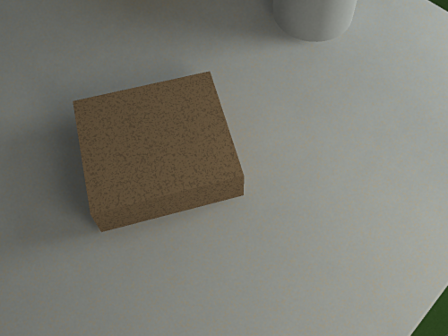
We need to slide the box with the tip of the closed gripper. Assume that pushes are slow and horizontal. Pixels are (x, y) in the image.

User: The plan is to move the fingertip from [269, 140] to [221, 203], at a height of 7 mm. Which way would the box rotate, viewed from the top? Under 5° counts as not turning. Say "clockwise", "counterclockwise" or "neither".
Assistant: clockwise
